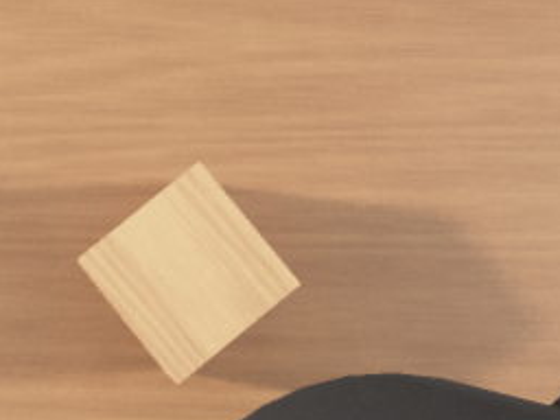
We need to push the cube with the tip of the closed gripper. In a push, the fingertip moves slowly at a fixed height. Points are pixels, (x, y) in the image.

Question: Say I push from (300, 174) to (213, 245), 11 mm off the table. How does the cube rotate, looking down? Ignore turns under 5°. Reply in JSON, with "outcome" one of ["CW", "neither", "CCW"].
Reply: {"outcome": "neither"}
